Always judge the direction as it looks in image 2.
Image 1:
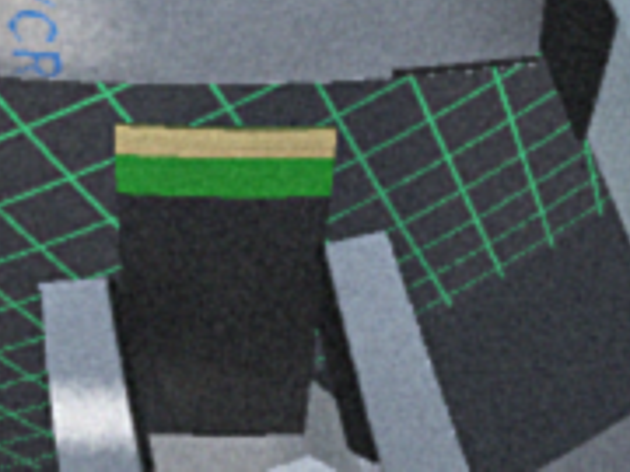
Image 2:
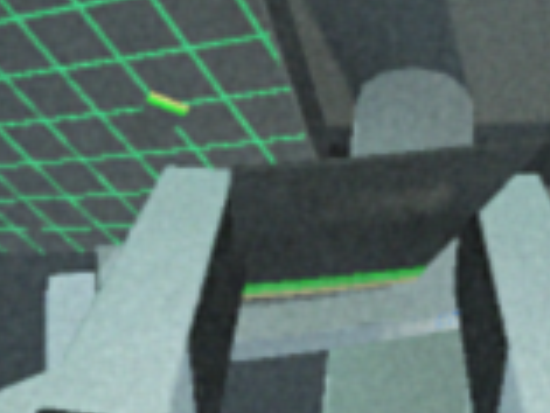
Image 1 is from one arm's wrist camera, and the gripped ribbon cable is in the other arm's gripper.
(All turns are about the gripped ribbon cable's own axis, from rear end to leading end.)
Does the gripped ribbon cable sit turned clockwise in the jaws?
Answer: no

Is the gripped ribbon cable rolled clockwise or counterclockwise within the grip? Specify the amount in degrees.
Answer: counterclockwise, 9°
